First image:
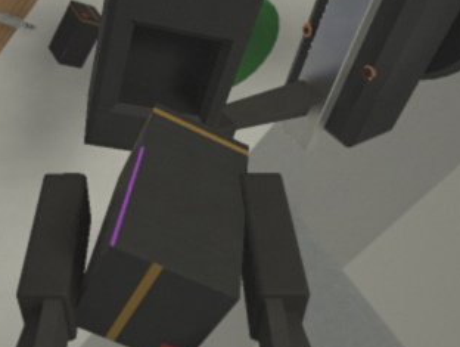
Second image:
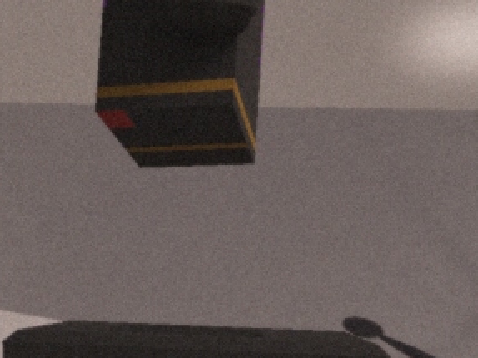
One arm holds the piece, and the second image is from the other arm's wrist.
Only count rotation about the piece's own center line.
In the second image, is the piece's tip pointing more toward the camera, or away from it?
toward

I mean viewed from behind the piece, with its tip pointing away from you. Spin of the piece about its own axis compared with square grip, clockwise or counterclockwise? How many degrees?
clockwise, 24°

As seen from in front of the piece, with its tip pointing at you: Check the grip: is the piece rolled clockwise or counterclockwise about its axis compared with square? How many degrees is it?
counterclockwise, 24°

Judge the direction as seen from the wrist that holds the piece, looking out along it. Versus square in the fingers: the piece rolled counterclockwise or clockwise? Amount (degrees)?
clockwise, 24°

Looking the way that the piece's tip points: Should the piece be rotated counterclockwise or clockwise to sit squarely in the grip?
counterclockwise
